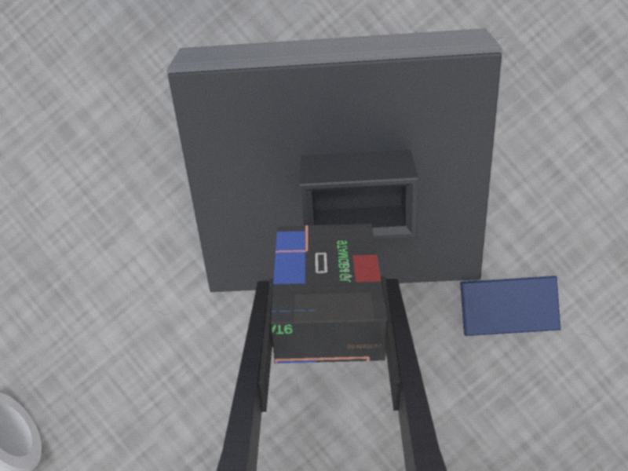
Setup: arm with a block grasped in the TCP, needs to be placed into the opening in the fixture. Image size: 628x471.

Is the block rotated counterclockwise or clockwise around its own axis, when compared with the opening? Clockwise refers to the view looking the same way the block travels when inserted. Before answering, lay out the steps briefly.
Across its tip, its midline runs from (278, 244) to (370, 242)
Matched to the opening, that would run from (278, 246) to (370, 240)
So it's rolled about 2° clockwise
=> Clockwise
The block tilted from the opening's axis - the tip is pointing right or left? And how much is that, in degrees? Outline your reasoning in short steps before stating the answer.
Tip at (324, 243)
30 mm back along its center line: (327, 305)
If it were straight, that would be at (325, 305)
The difference has a component of 2.2 px right
At about 3.74 px/mm, that's 2.2 / 3.74 = 0.6 mm
Its back end leans asin(0.6 / 30) = 1° that way, so its tip points left
=> Left, 1°
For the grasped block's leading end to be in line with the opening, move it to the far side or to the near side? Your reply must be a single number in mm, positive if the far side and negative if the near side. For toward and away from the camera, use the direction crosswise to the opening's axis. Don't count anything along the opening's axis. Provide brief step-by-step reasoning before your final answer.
Tip at (324, 243), opening at (359, 212)
Gap along the axis ≈ 7.2 mm
Pushed straight in, it lands at (324, 230)
Its miss has a component of 16.9 px to the far side
Scale that way ≈ 2.71 px/mm
Offset = 16.9 / 2.71 = 6.2 mm
=> -6.2
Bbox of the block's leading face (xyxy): [277, 223, 371, 263]
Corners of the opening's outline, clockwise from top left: (311, 194), (406, 189), (406, 229), (314, 233)
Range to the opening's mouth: 19.8 cm
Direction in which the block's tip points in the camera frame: [-0.01, -0.54, 0.84]
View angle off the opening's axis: 31°
